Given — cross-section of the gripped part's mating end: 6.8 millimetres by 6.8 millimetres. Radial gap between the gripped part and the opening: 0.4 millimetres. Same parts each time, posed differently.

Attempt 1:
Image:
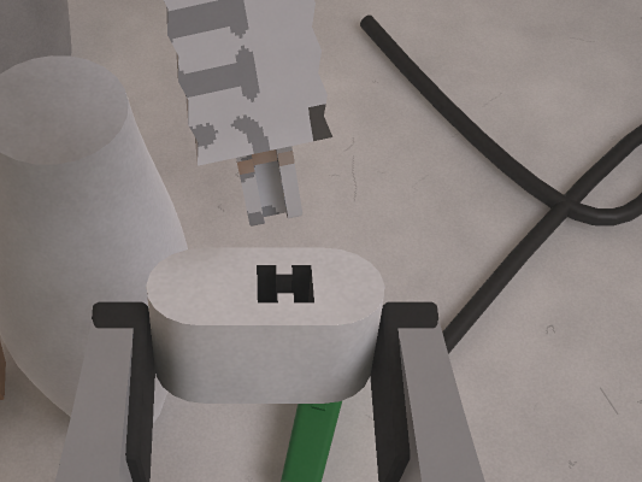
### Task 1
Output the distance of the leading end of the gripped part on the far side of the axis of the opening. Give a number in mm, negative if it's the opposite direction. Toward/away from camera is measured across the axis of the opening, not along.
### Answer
1.5
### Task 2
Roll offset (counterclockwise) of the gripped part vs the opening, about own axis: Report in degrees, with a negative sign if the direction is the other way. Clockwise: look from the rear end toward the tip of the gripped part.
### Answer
5
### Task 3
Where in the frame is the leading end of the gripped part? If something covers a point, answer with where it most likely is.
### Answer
x=273, y=210

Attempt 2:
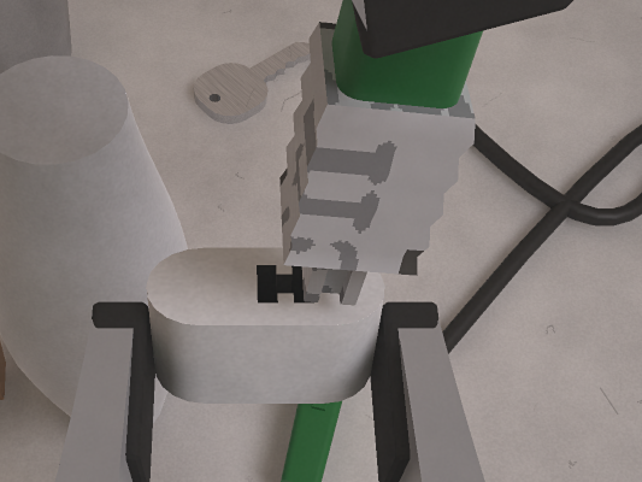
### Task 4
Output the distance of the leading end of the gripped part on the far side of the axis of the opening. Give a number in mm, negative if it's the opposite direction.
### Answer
-3.2
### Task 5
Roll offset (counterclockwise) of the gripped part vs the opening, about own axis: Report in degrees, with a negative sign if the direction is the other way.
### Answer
0
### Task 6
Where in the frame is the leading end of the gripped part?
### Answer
x=327, y=284

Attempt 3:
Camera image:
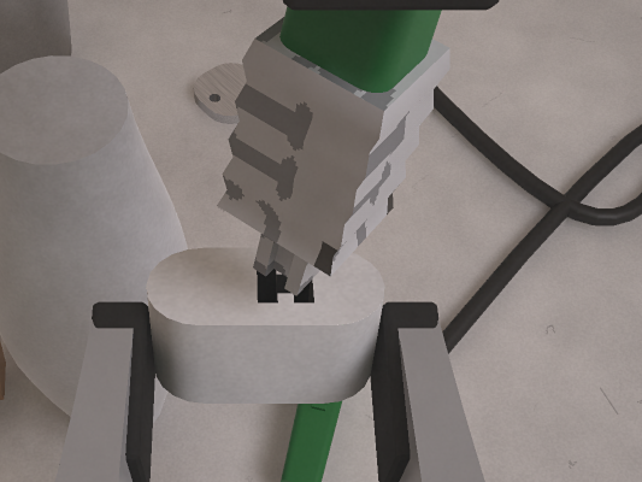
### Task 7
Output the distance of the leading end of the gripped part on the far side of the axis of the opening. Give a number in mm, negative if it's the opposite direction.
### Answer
-4.3
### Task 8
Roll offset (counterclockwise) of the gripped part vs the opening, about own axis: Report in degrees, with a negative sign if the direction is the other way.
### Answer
-35
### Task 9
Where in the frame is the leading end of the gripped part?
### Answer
x=288, y=268

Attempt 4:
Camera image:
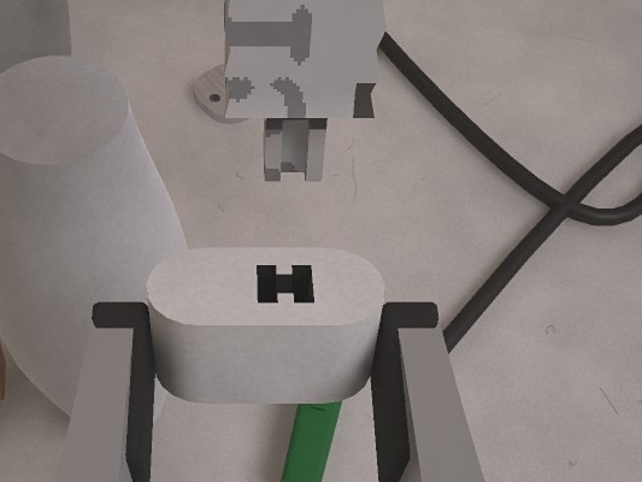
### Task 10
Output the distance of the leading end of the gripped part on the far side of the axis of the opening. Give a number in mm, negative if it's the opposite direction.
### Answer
0.0
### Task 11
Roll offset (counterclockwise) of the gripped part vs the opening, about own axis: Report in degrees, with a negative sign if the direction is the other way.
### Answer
0
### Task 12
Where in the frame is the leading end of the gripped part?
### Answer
x=291, y=165

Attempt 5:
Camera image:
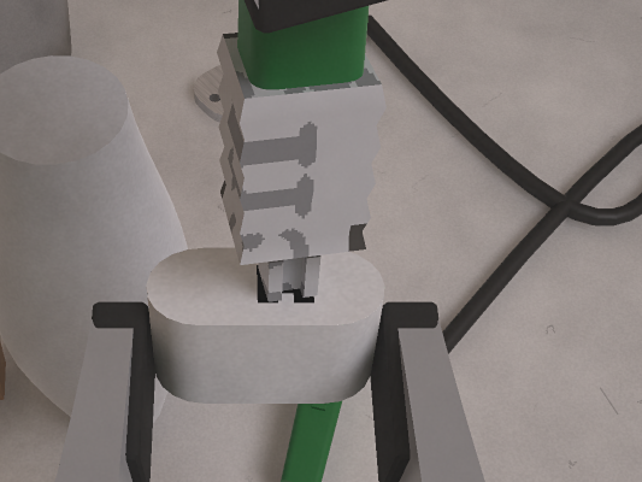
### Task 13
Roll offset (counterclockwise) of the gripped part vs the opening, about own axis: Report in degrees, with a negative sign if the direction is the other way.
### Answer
10
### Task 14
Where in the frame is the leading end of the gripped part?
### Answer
x=287, y=282

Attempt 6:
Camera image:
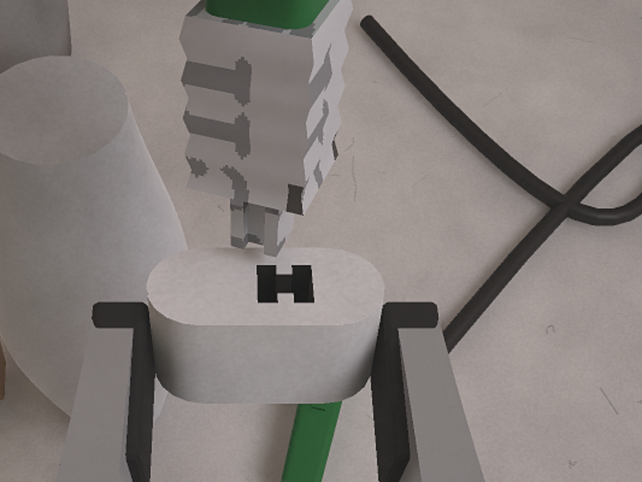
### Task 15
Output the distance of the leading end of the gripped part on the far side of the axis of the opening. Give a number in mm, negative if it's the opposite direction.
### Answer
6.2
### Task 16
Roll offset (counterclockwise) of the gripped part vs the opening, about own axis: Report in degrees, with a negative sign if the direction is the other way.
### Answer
-22
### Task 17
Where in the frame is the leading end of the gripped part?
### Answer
x=262, y=238

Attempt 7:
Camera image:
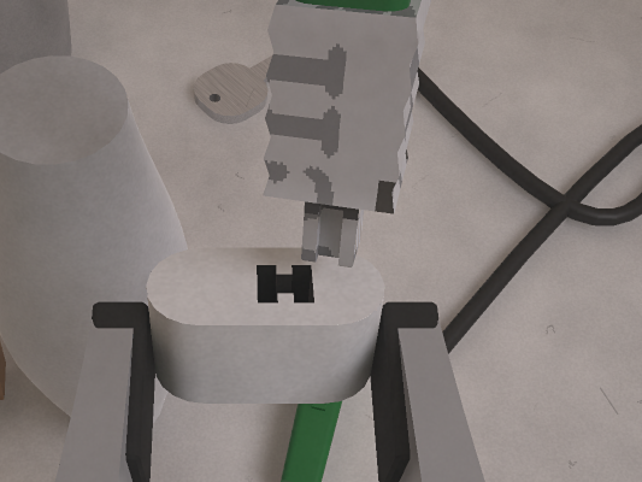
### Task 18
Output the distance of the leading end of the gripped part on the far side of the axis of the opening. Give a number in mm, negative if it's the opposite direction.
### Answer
1.1
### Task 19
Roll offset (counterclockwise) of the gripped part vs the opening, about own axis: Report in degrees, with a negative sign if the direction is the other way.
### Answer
-15
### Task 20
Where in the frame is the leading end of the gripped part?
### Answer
x=331, y=250

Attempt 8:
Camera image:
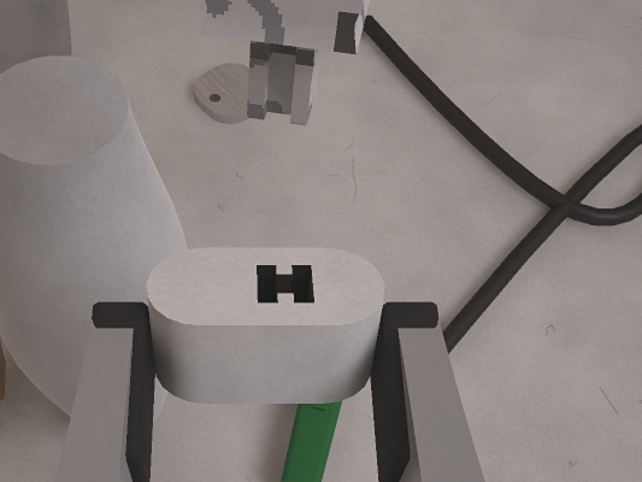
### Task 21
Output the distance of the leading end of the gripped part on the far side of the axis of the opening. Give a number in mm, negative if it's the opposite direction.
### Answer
0.1
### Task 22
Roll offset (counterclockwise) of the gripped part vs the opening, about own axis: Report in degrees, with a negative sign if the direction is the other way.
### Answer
-12
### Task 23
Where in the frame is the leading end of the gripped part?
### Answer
x=281, y=107
